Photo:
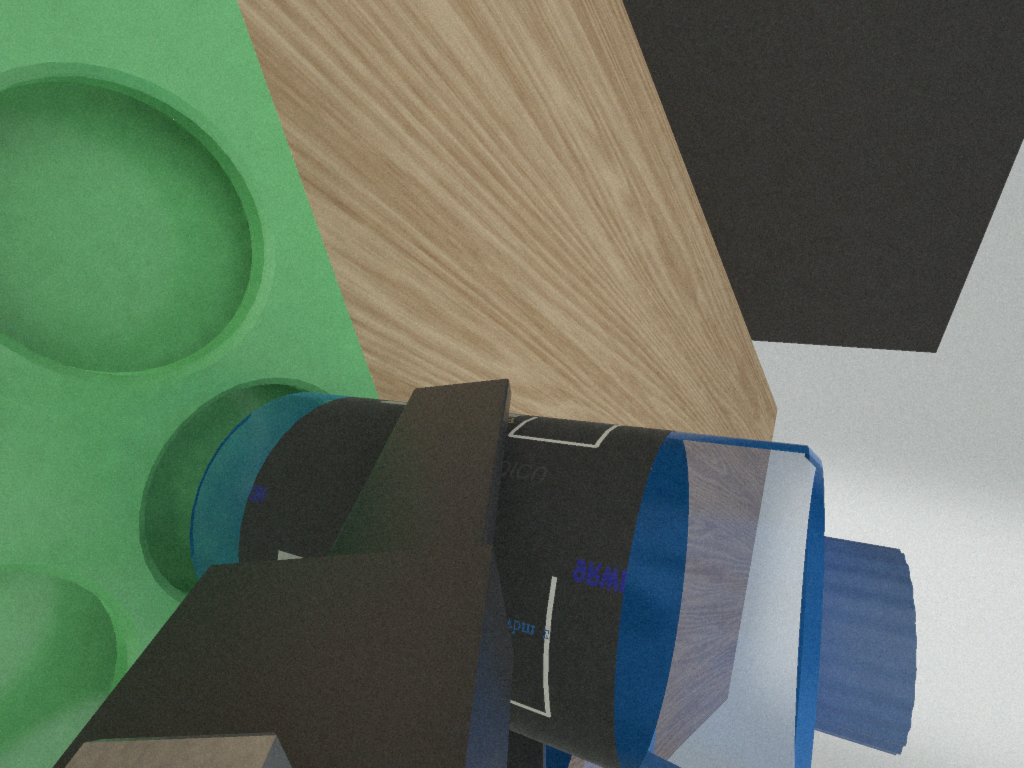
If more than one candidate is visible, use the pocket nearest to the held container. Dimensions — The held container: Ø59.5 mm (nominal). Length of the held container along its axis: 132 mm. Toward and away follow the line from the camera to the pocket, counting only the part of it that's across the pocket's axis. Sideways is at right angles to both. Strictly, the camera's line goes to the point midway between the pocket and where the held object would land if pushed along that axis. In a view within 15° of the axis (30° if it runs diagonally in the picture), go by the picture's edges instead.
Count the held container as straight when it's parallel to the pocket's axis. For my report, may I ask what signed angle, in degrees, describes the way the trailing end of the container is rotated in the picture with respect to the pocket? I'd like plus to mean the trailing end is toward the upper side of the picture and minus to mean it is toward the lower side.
+5°
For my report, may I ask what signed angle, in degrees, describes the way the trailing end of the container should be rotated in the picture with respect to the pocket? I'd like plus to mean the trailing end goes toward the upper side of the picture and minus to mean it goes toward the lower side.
-5°
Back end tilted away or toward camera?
away
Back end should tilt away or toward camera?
toward
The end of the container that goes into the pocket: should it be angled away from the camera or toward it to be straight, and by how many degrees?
Away from the camera, 5°
